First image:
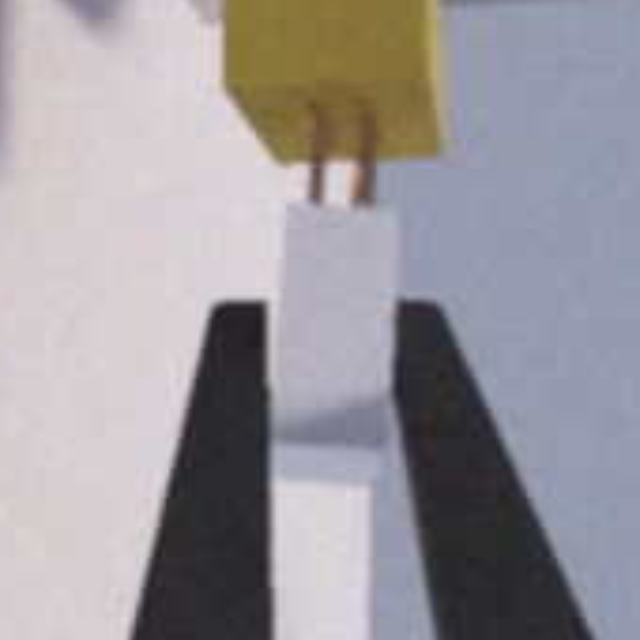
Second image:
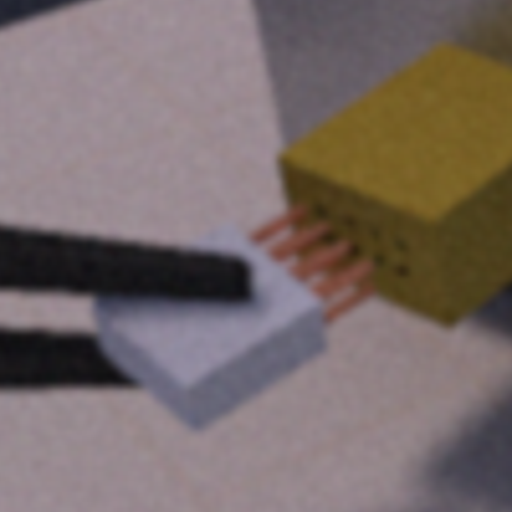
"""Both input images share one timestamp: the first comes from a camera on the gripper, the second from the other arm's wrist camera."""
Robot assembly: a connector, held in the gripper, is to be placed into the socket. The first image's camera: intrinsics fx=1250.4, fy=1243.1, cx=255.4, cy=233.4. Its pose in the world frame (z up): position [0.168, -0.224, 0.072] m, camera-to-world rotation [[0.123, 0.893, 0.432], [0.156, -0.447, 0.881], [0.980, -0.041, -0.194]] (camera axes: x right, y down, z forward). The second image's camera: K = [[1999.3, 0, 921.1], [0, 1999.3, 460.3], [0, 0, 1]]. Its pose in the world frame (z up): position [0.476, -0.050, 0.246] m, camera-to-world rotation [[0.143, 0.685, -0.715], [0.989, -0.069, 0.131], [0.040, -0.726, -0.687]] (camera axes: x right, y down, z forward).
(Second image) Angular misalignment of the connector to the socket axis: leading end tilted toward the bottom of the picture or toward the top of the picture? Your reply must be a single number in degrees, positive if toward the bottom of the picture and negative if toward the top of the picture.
5
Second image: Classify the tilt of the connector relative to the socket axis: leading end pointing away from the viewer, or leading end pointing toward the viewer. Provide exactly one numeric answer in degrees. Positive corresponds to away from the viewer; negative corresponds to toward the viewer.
-9
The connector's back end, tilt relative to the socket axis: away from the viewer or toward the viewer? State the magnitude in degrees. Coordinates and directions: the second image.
Away, 9°
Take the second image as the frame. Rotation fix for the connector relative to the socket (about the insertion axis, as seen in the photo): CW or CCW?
CCW
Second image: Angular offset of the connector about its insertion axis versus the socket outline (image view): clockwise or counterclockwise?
clockwise
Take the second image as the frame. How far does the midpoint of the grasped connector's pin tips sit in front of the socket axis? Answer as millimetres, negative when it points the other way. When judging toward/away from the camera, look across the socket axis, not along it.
-1.6
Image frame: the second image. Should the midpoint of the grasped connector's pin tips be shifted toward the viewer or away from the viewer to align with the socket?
Toward
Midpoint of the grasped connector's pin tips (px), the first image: (341, 145)
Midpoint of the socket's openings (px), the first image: (344, 126)
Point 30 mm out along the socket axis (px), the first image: (348, 392)
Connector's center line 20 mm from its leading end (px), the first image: (330, 318)
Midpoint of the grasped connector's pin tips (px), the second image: (339, 248)
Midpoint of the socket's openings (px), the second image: (363, 243)
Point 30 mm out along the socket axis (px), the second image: (222, 349)
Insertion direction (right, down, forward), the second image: [0.50, -0.58, 0.64]
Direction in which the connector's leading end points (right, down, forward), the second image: [0.64, -0.55, 0.54]
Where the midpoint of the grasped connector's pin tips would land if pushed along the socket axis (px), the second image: (352, 238)
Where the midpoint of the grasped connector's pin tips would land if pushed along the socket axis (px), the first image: (341, 120)
